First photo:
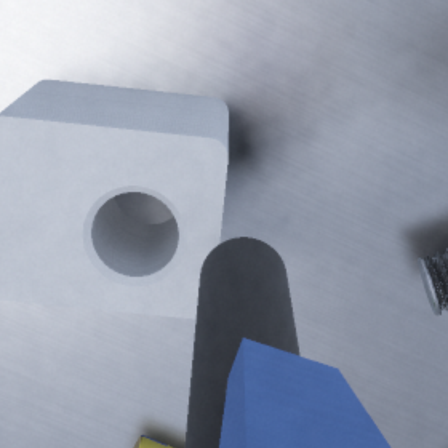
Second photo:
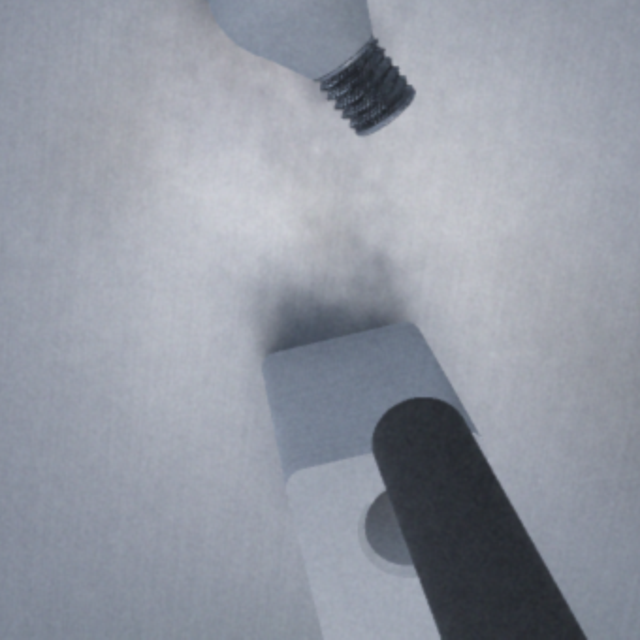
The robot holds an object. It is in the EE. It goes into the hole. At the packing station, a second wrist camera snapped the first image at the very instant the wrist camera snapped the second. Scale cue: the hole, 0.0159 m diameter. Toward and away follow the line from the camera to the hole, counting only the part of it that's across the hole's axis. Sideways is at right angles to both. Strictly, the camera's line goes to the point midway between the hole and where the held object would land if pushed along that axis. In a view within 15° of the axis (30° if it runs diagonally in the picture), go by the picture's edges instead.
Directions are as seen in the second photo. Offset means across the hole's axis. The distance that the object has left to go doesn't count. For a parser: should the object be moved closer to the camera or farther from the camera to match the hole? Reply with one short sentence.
It should be moved farther from the camera.
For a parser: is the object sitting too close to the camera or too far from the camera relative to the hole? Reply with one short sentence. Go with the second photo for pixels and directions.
It is too close to the camera.
